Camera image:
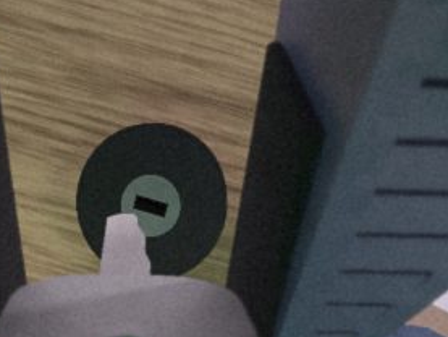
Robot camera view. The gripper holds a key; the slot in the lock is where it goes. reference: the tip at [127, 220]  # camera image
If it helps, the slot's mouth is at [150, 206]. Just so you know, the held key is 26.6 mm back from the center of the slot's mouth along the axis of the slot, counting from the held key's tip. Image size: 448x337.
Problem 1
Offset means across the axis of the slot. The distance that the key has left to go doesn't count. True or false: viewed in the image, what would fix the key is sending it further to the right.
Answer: True
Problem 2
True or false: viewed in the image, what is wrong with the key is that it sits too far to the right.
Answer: False
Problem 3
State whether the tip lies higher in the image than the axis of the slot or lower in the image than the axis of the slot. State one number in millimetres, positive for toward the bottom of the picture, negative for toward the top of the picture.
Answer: -0.9
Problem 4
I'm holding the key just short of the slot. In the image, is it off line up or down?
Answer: up
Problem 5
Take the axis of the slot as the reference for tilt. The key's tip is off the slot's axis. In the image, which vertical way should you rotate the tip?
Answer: Down
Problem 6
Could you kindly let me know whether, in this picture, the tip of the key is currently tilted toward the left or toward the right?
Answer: The tip is tilted toward the left.
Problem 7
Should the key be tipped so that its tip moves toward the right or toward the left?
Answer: Its tip should move toward the right.
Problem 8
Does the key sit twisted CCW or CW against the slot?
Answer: It sits twisted 13° CCW.
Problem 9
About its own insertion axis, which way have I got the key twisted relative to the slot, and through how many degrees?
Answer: Counterclockwise, through 13 degrees.
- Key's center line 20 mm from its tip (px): [127, 255]
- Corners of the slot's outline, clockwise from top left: [136, 194], [168, 203], [164, 217], [132, 208]
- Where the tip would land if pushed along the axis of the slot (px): [145, 201]
